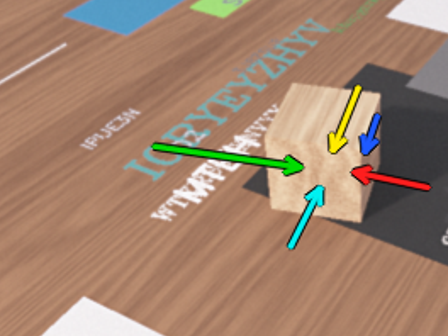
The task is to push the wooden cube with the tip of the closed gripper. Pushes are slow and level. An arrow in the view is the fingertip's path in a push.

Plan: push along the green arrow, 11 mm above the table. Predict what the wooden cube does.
It slides, and turns counterclockwise by about 20° (seen from above).
